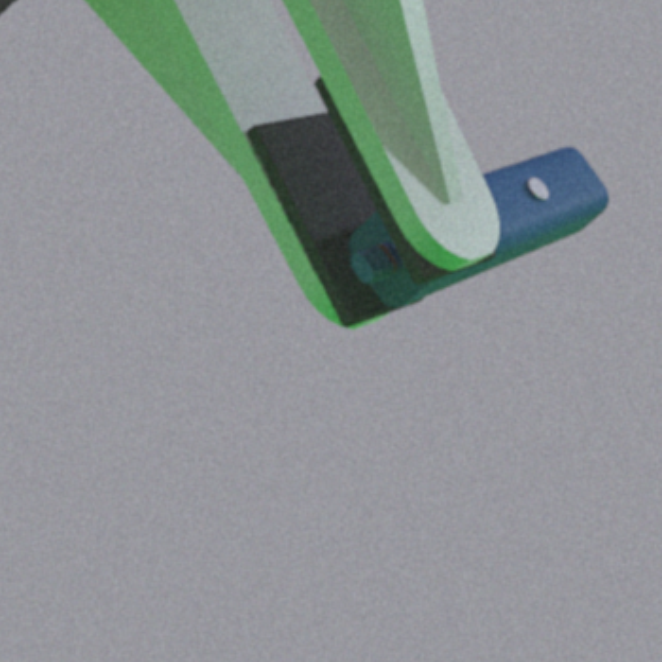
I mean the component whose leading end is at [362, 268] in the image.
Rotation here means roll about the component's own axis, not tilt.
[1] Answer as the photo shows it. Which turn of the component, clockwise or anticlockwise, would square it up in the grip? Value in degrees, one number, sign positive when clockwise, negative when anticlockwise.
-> +8.7
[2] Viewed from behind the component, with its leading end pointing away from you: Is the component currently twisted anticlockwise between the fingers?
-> No
